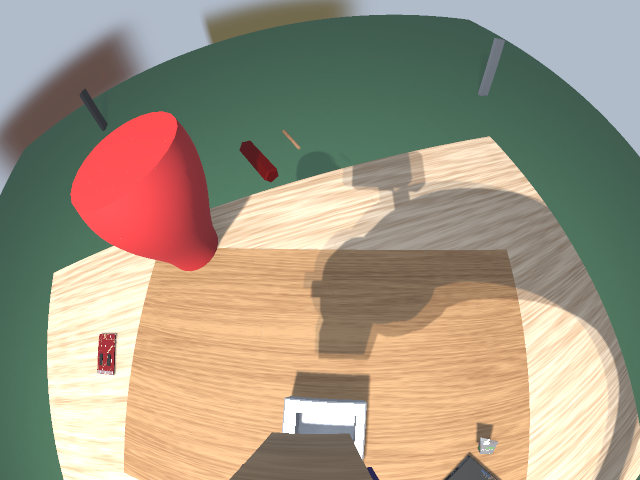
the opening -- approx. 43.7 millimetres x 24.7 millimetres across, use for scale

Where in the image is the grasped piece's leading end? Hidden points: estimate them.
(310, 451)

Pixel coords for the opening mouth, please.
(325, 430)

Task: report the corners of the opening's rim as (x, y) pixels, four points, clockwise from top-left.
(296, 412), (356, 416), (354, 447), (293, 443)

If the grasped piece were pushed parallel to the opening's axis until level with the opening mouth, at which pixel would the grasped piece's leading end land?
(319, 431)

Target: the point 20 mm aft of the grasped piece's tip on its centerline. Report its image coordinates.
(308, 463)

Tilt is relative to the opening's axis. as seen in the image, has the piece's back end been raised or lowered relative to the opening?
it's been lowered.

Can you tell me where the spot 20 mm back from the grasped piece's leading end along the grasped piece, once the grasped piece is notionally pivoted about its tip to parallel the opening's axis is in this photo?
(306, 461)

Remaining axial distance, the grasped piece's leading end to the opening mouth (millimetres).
Hard to tell from nearly end-on: probably 43 to 65 mm. A side view would settle it.

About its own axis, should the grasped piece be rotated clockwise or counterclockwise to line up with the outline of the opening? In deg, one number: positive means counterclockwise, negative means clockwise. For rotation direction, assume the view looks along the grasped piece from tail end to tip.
-4

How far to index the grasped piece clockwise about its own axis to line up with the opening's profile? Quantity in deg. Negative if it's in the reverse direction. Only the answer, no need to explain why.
4

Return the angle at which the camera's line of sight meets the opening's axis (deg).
11

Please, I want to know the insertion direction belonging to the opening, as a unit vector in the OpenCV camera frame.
[0.07, 0.49, 0.87]

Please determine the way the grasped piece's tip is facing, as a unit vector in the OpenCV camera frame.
[0.00, 0.46, 0.89]

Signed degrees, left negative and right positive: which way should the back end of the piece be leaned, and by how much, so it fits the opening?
-4°
